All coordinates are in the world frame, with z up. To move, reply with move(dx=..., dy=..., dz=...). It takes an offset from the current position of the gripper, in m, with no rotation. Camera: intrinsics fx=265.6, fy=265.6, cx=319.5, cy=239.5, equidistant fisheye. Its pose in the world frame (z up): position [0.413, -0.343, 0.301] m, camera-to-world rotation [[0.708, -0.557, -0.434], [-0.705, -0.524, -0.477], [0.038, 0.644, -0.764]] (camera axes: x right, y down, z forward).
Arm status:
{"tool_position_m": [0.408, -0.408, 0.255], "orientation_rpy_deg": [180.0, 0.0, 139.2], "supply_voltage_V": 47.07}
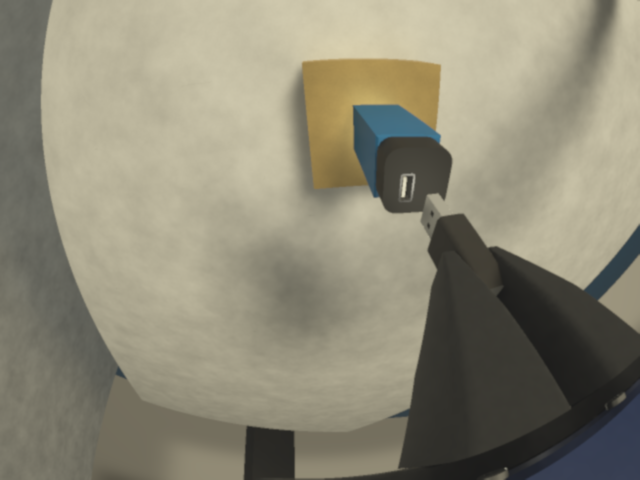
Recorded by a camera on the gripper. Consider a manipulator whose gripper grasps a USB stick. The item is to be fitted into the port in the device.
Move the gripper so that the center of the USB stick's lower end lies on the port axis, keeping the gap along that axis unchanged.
move(dx=-0.004, dy=-0.005, dz=0.000)

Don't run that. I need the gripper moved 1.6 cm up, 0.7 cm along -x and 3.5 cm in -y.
move(dx=-0.007, dy=-0.035, dz=0.016)
